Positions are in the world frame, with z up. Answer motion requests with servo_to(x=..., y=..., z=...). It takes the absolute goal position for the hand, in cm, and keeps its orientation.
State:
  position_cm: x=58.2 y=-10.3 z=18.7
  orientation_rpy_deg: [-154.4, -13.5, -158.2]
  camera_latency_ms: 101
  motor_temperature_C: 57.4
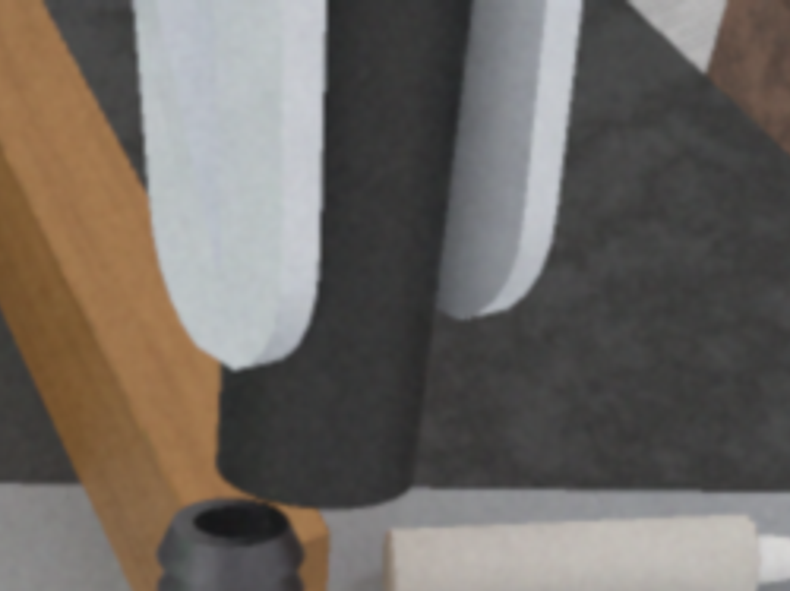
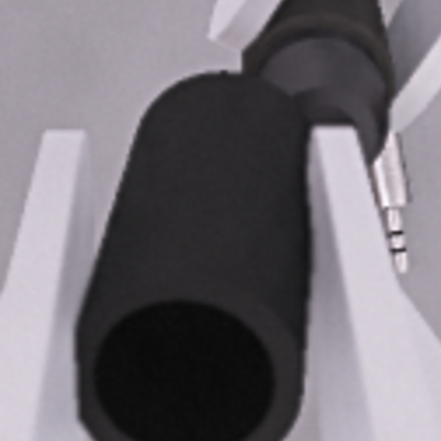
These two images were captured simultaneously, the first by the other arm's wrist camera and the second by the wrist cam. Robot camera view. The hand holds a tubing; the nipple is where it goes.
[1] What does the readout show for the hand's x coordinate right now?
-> 58.2 cm
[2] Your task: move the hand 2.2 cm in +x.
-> servo_to(x=60.4, y=-10.3, z=18.7)
